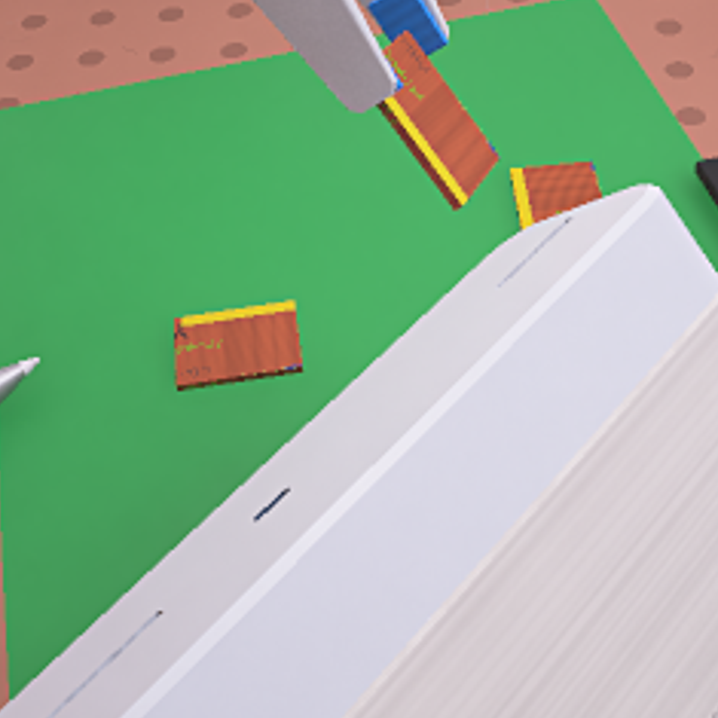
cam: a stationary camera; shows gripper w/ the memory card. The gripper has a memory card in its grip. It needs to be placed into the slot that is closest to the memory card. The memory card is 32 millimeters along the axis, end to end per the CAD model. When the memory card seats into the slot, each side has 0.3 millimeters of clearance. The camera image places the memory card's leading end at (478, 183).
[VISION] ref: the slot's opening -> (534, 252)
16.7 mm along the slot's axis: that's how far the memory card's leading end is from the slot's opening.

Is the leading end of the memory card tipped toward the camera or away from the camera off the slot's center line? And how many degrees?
away, 1°

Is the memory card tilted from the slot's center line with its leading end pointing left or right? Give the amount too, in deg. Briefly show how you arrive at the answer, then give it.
Leading end at (478, 183)
30 mm back along its center line: (387, 60)
If it were straight, that would be at (391, 57)
The difference has a component of 3.9 px left
At about 5.18 px/mm, that's 3.9 / 5.18 = 0.8 mm
Its back end leans asin(0.8 / 30) = 2° that way, so its leading end points right
Answer: right, 2°

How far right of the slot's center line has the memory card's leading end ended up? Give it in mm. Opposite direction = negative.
-1.3

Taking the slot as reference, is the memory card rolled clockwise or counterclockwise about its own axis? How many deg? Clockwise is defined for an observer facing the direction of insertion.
counterclockwise, 24°

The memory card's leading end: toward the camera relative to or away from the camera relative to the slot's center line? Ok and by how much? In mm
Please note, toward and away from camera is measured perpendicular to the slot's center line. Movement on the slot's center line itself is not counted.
Unclear from this view: somewhere between 3.0 mm away and 15.0 mm away. I'd look again from closer, or from another side.

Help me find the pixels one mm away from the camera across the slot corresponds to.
1.1

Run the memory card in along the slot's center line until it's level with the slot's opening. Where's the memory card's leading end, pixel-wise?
(525, 251)
